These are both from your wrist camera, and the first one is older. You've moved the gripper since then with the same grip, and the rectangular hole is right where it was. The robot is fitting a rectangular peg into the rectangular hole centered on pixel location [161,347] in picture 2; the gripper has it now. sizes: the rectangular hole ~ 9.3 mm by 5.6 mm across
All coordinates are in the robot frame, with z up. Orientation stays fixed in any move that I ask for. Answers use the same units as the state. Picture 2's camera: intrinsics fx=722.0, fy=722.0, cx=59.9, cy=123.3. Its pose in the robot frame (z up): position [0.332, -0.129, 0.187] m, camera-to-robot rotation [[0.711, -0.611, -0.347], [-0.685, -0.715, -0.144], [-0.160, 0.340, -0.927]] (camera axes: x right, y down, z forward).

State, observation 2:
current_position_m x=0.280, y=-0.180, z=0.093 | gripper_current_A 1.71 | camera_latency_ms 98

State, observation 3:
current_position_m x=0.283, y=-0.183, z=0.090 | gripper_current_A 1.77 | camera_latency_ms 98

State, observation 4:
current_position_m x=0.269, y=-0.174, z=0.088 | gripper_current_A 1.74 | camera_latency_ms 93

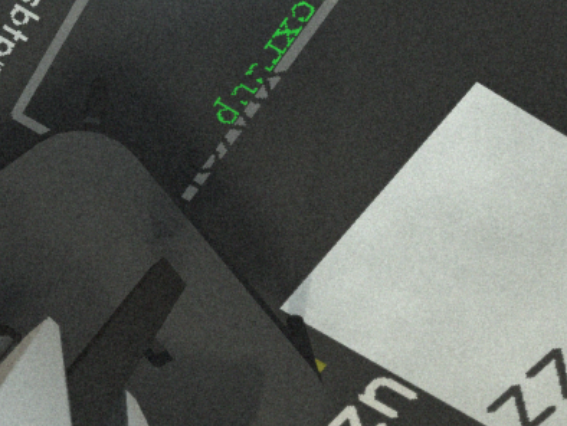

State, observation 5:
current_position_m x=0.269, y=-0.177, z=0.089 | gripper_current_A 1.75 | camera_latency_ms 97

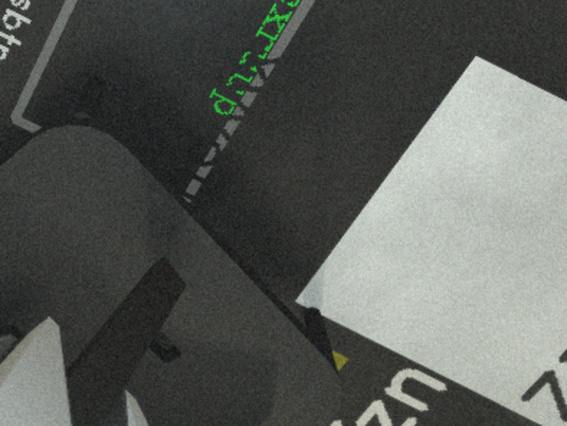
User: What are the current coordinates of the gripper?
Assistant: x=0.269, y=-0.177, z=0.089
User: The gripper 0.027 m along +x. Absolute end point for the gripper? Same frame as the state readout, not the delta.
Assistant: x=0.296, y=-0.177, z=0.089
